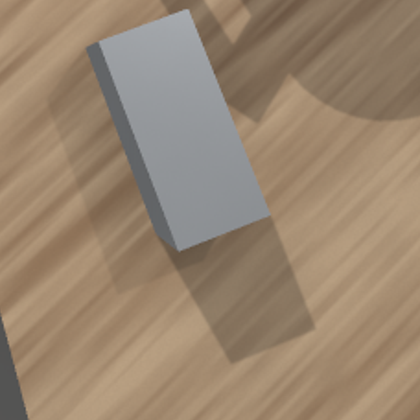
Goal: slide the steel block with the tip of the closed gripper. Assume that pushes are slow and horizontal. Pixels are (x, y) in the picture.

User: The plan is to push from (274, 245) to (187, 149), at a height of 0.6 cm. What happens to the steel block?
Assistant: It slides along with almost no turn.
